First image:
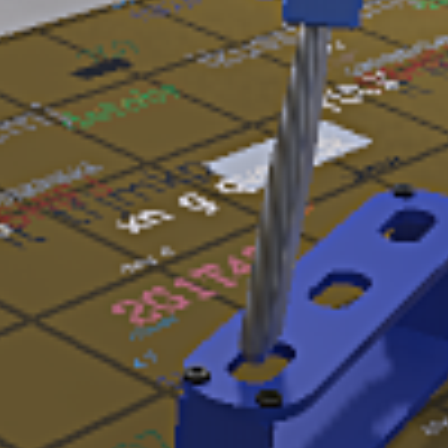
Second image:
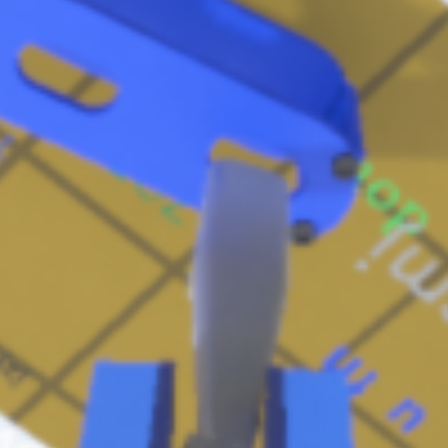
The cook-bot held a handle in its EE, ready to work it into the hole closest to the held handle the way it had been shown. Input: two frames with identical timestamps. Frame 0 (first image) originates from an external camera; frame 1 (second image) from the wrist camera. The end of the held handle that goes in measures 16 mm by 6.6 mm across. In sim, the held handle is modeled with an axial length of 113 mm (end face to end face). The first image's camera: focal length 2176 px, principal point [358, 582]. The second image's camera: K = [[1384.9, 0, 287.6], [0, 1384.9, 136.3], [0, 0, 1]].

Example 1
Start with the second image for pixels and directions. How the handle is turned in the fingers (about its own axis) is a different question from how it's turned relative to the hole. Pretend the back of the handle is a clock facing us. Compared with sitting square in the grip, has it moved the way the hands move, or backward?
It has moved the way the hands move, 16°.
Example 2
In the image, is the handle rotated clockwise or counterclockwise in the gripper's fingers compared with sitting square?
clockwise
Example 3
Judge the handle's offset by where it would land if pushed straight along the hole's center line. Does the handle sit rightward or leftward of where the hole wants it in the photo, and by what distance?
Leftward, 1.6 mm
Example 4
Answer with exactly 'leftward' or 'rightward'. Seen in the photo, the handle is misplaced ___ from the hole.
leftward
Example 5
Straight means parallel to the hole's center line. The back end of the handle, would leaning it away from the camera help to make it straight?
Yes
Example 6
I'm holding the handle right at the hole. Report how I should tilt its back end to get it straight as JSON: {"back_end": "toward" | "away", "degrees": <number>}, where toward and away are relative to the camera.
{"back_end": "away", "degrees": 4}
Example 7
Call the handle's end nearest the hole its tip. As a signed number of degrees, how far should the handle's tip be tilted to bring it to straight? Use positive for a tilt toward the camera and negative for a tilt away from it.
+4°
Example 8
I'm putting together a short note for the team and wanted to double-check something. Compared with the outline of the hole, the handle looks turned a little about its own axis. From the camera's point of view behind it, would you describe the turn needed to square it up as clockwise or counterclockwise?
Clockwise
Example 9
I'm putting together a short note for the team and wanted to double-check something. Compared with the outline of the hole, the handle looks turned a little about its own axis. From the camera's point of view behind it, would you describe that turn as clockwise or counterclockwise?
Counterclockwise
